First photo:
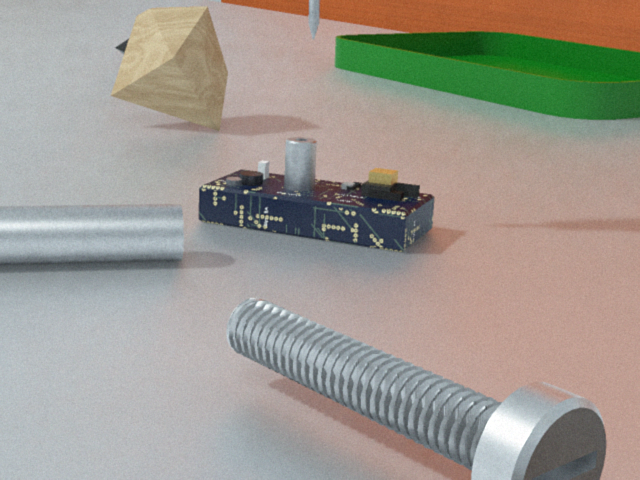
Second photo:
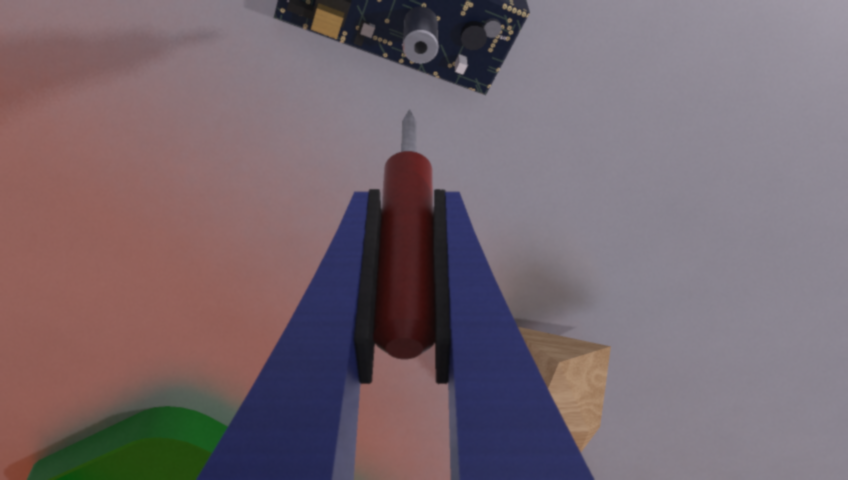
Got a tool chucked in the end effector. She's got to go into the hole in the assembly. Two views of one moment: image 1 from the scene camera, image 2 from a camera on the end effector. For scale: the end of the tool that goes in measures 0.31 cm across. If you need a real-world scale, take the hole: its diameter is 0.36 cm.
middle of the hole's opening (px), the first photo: (301, 139)
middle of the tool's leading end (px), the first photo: (313, 39)
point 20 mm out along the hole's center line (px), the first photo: (304, 71)
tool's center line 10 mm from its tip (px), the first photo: (314, 4)
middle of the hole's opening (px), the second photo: (420, 47)
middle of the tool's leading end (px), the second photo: (409, 110)
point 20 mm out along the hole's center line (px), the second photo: (420, 88)
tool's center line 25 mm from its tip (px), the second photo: (407, 182)
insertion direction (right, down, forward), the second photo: [0.00, -0.70, 0.72]
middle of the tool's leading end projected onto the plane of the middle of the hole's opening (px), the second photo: (411, 48)
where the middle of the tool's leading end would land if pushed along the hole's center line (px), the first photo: (309, 140)
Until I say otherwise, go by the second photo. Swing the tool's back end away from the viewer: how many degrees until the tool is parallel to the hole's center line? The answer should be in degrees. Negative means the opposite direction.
-1
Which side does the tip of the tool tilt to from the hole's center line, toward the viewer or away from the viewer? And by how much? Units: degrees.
1° toward
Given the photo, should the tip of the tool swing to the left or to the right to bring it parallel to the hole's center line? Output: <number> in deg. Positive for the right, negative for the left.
0
